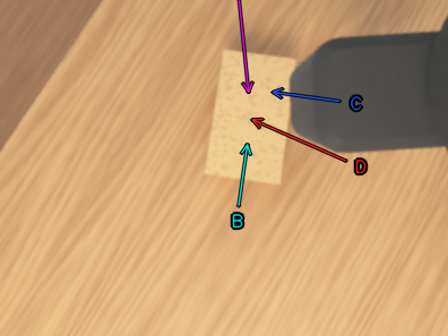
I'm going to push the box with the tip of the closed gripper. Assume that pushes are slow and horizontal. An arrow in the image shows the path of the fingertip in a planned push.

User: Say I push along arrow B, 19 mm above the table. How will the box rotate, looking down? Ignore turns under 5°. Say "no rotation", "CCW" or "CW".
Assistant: no rotation
